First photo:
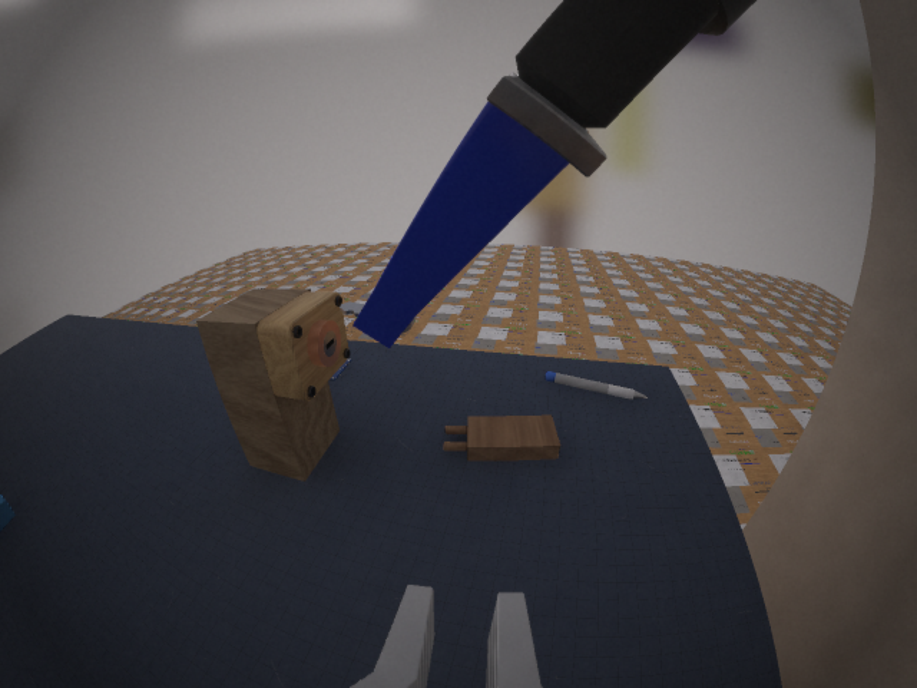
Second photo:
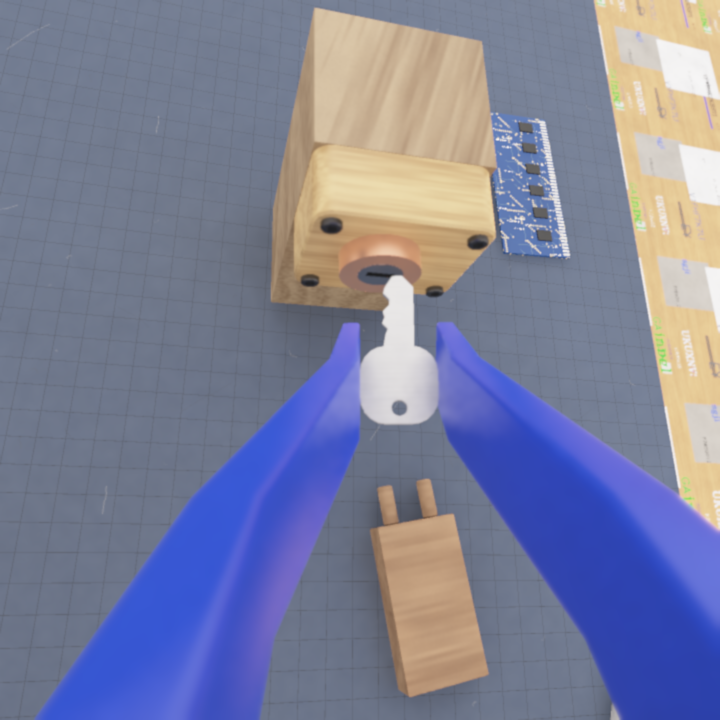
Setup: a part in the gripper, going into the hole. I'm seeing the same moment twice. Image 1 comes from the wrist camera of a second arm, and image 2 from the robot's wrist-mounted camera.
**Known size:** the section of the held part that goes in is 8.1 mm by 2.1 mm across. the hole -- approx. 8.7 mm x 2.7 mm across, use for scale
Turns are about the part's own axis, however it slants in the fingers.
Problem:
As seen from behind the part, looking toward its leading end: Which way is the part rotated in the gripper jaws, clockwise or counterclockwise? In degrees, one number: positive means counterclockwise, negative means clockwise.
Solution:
0
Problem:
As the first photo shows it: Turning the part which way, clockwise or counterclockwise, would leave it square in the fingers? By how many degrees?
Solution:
0 degrees
